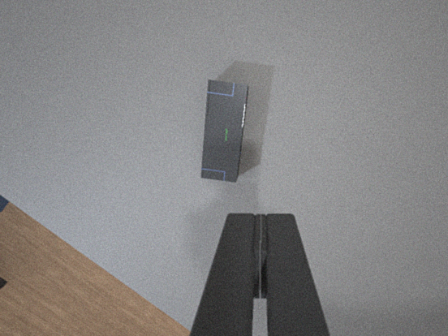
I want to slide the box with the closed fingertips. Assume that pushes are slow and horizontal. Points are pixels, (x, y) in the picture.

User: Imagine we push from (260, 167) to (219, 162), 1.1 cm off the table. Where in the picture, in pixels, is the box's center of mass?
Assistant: (224, 132)

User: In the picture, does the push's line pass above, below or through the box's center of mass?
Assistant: Below it

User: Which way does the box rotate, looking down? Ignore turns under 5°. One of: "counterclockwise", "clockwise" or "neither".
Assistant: clockwise
